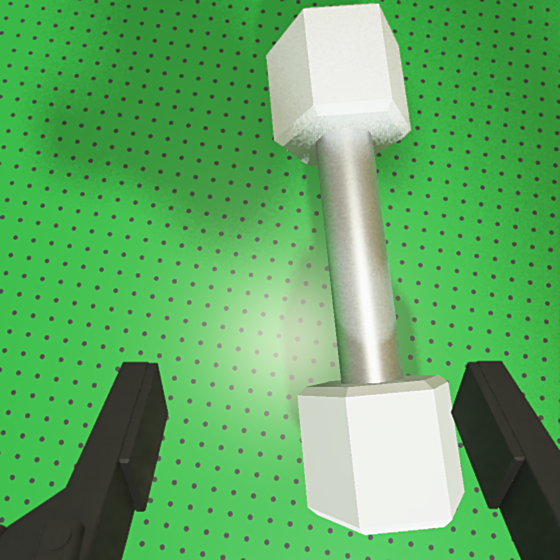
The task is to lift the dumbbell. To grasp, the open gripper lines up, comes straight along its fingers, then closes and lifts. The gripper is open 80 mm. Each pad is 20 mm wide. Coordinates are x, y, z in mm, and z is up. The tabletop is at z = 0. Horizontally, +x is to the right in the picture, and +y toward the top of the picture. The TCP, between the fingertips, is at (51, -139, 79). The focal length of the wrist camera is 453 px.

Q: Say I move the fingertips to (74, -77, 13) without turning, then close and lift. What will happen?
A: It's held firmly, and lifts cleanly.

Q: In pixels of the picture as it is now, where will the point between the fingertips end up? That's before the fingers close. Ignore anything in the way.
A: (350, 234)
